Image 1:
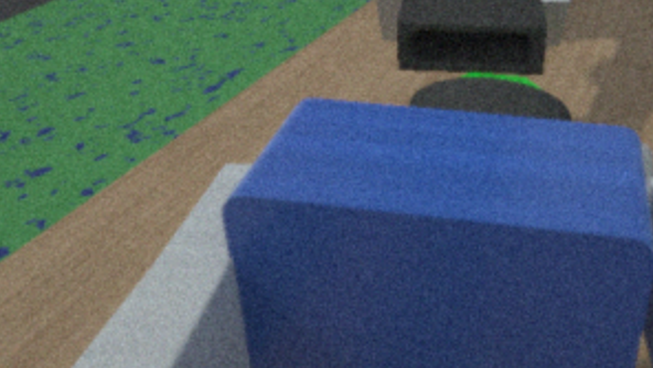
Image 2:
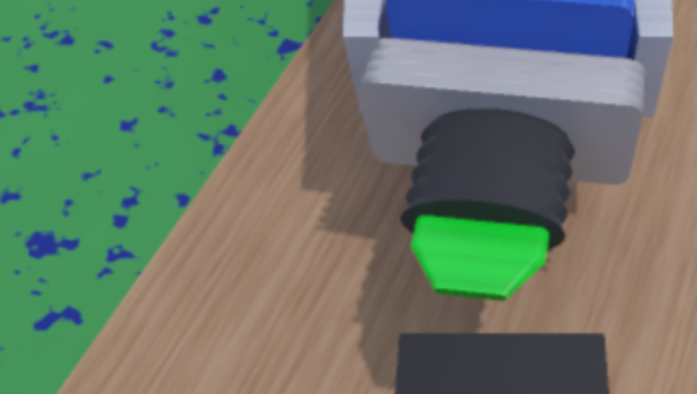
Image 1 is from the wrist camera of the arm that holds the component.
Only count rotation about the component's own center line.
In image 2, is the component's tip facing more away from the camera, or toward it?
Toward
